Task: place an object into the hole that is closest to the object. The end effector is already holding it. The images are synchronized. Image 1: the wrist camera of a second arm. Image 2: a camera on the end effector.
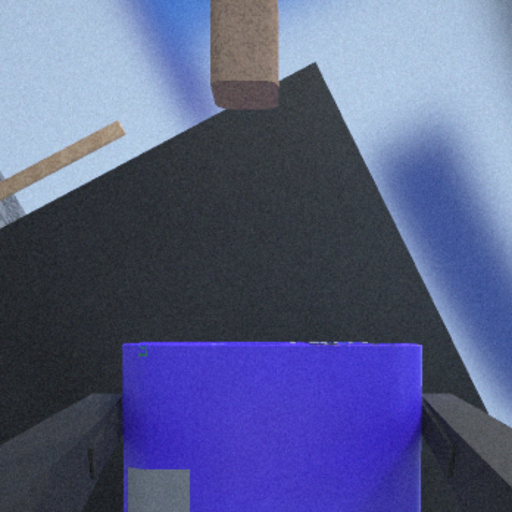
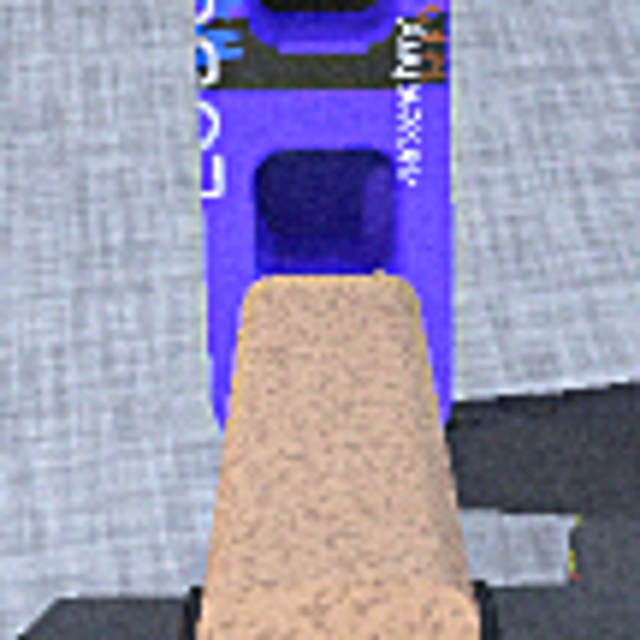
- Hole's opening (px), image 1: x=245, y=343
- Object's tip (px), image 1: x=245, y=95
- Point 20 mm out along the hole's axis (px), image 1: x=245, y=257
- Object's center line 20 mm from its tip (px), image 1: x=245, y=6
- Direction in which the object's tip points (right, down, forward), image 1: [0.00, 1.00, 0.03]
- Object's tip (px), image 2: x=332, y=362
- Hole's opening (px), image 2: x=327, y=224
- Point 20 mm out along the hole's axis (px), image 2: x=329, y=265
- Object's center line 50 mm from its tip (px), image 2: x=337, y=581
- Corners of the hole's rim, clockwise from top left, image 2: x=251, y=152, x=399, y=148, x=402, y=294, x=256, y=298
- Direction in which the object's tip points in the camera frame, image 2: [-0.01, -0.28, 0.96]
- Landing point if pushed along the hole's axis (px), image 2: x=326, y=224
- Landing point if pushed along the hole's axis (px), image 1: x=245, y=343
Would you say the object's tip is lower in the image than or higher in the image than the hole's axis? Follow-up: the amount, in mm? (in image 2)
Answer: 0.0 mm
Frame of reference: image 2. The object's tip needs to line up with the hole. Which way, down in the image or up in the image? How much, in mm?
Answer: 0.0 mm
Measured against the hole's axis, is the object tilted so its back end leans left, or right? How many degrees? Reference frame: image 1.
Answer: 0°
